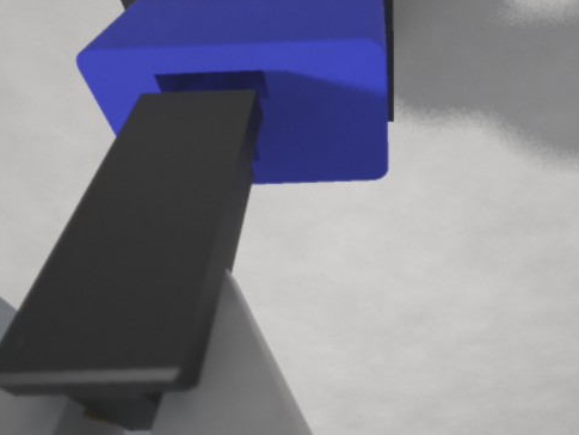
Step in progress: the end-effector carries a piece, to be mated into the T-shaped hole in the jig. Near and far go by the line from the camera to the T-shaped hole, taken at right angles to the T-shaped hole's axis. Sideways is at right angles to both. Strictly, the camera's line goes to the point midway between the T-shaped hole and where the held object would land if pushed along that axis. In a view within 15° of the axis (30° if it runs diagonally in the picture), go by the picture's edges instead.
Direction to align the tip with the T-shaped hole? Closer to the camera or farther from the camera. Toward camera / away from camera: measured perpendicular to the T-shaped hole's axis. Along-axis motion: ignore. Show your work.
Tip at (217, 134), T-shaped hole at (224, 120)
Gap along the axis ≈ 8.7 mm
Pushed straight in, it lands at (225, 117)
Its miss has a component of 3.3 px closer to the camera
Scale that way ≈ 2.84 px/mm
Offset = 3.3 / 2.84 = 1.2 mm
=> farther
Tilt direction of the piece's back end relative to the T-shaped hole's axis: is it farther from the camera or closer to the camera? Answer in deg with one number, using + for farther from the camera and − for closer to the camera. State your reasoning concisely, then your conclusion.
Tip at (217, 134)
50 mm back along its center line: (163, 296)
If it were straight, that would be at (152, 284)
The difference has a component of 9.5 px farther from the camera
At about 2.86 px/mm, that's 9.5 / 2.86 = 3.3 mm
Its back end leans asin(3.3 / 50) = 4° that way, so its tip points closer to the camera
=> +4
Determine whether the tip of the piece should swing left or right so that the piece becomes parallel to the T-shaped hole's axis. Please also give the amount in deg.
3° right
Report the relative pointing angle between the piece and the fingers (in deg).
8
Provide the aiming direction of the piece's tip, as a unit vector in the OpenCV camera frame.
[-0.02, -0.78, 0.63]
